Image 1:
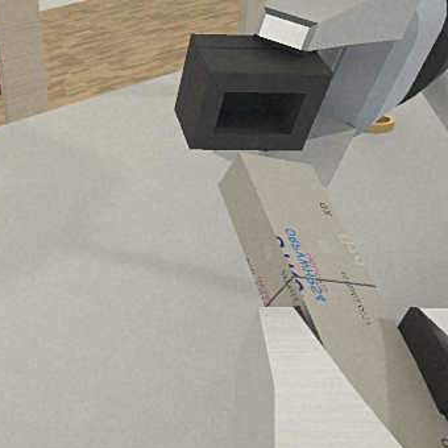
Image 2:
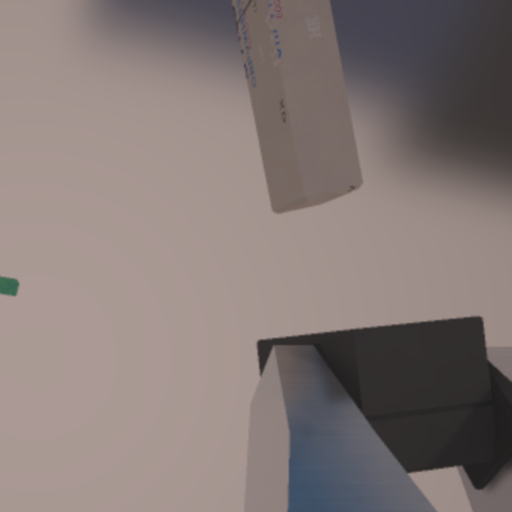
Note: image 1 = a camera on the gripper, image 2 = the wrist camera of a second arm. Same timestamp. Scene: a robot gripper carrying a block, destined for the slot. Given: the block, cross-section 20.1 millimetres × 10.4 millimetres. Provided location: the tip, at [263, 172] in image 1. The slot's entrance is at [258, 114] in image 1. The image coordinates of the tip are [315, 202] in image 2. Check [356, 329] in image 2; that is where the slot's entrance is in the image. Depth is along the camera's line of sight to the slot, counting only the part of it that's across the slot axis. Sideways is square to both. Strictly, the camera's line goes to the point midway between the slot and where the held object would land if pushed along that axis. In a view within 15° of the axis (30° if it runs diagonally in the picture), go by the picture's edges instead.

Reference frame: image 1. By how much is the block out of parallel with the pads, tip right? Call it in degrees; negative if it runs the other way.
-4

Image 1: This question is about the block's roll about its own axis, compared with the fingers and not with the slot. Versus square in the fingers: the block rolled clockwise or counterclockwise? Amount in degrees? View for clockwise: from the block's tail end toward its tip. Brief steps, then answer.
Across its tip, its midline runs from [253, 185] to [272, 158]
Square in the fingers, that would run from [257, 186] to [269, 158]
So it's rolled about 13° clockwise
Final answer: 13° clockwise

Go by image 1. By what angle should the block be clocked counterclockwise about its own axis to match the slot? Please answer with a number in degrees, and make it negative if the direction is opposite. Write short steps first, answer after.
Across its tip, its midline runs from [253, 185] to [272, 158]
Matched to the slot, that would run from [257, 186] to [269, 158]
So it's rolled about 13° clockwise
Final answer: 13

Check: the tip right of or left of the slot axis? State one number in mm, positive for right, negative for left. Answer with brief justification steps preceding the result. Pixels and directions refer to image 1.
Tip at [263, 172], slot at [258, 114]
Gap along the axis ≈ 25.0 mm
Pushed straight in, it lands at [236, 120]
Its miss has a component of 22.7 px left
Scale that way ≈ 4.02 px/mm
Offset = 22.7 / 4.02 = 5.6 mm
Final answer: -5.6

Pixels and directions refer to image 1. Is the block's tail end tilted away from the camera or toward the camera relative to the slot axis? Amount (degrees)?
7° away

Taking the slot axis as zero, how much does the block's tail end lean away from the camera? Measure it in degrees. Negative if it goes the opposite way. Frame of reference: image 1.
7
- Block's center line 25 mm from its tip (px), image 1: [297, 247]
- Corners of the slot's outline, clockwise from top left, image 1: [225, 92], [306, 93], [290, 134], [213, 133]
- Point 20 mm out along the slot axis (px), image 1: [281, 154]
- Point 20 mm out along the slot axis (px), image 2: [344, 221]
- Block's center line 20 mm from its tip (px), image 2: [295, 98]
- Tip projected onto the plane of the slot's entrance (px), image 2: [329, 332]
